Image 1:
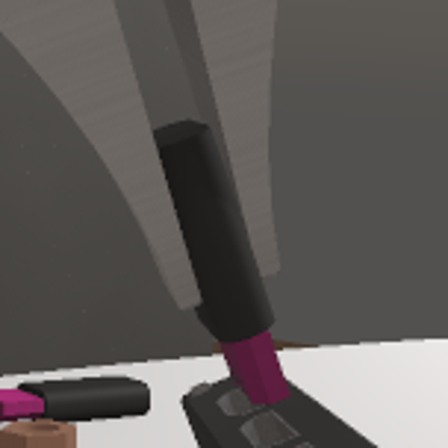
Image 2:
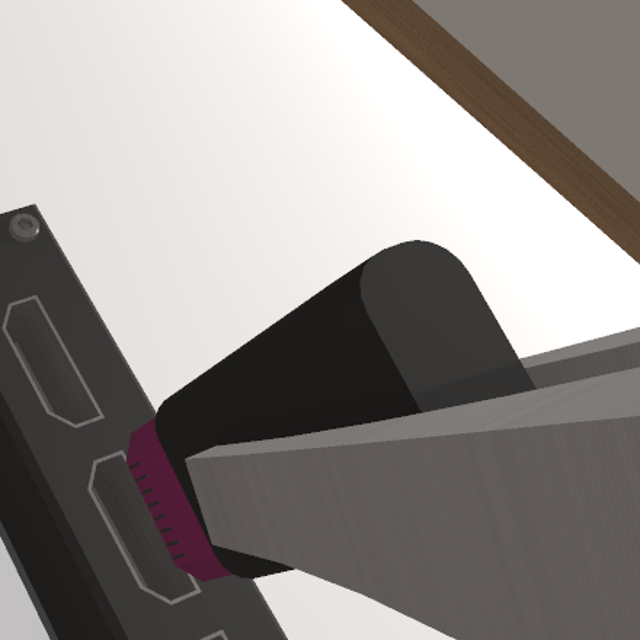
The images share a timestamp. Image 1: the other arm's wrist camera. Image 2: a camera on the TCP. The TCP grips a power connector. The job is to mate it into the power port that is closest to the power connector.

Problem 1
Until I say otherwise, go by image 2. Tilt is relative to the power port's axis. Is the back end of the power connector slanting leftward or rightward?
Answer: It slants rightward.

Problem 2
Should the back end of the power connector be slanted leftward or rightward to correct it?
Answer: It should be slanted leftward.

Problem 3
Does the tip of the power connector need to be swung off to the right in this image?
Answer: Yes.

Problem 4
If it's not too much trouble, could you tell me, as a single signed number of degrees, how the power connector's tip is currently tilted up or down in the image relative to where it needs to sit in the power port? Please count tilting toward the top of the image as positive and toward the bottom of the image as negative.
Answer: +8°

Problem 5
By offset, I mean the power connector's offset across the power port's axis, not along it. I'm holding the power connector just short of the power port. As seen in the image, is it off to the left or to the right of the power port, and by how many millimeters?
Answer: To the right, 1.6 mm

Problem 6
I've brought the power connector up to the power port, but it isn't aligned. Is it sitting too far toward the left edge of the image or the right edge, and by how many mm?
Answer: The right edge, 1.6 mm
